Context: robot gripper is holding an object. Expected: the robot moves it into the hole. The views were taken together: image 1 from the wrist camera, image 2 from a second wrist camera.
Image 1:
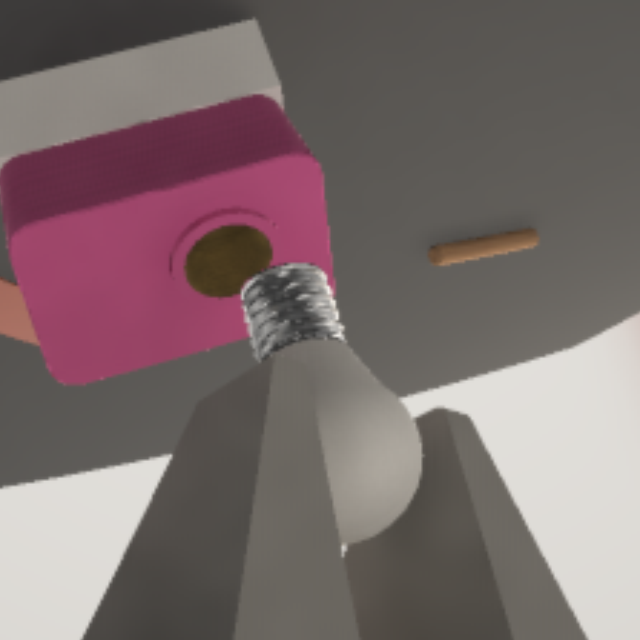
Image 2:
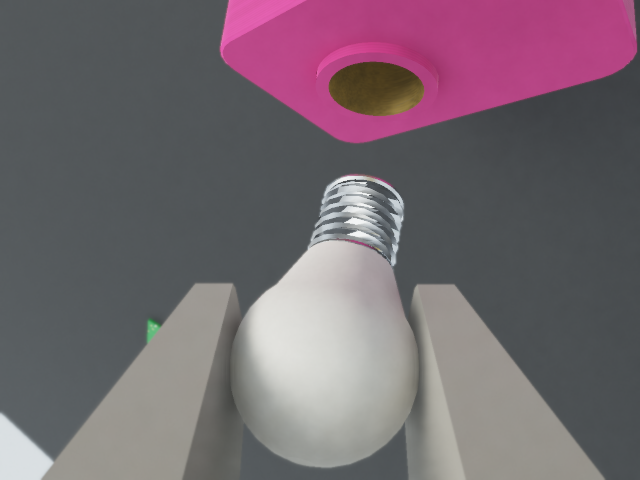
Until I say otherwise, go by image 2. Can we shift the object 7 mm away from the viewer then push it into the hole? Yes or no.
No. That move goes the wrong way. Tilt the object's back end 6.8° to the right and 19.7° away from the viewer, pivoting on its leading end. Shift the object 7 mm toward the viewer. Then push it straight in.
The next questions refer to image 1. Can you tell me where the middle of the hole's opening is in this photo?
[228, 261]
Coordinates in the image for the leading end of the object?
[282, 283]
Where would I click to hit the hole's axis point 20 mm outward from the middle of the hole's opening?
[271, 349]
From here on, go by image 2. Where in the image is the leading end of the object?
[365, 200]
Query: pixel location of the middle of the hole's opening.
[375, 91]
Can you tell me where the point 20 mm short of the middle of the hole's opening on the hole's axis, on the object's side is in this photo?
[364, 227]
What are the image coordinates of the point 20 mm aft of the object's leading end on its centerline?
[335, 322]
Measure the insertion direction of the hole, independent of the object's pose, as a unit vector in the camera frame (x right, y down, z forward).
[0.10, -0.96, 0.27]
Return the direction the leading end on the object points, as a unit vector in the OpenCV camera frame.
[0.22, -0.80, 0.56]
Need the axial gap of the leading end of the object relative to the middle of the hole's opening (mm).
14
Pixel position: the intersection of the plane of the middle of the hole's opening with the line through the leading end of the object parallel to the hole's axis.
[372, 115]
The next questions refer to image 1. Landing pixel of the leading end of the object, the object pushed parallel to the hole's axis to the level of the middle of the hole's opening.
[251, 226]
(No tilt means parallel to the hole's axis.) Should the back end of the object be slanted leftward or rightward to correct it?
It should be slanted rightward.
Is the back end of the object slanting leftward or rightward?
It slants leftward.
